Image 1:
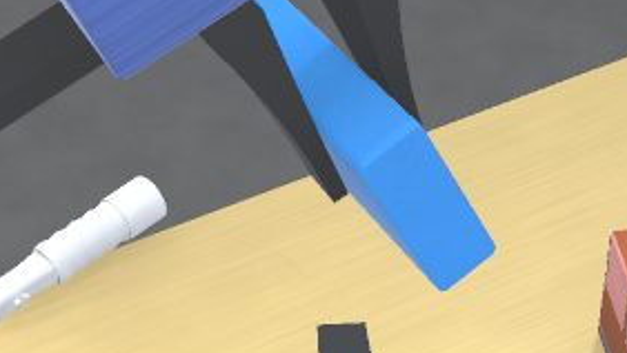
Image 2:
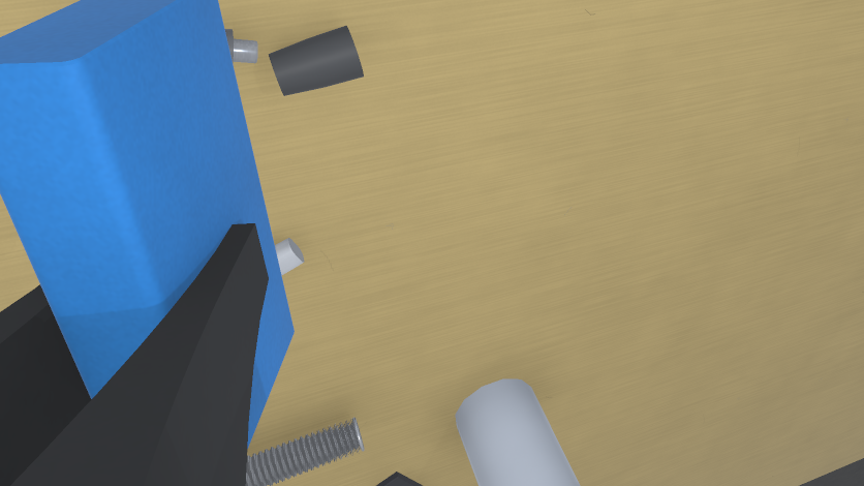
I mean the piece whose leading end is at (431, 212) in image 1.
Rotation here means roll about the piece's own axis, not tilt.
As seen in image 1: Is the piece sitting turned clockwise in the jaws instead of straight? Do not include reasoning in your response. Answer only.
no
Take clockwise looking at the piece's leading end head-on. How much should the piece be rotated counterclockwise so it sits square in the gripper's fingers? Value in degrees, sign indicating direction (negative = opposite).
-5
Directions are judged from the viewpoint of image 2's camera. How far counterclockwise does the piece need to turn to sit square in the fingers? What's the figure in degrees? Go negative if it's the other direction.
5
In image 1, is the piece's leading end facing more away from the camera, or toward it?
toward
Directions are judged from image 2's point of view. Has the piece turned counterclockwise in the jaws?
no
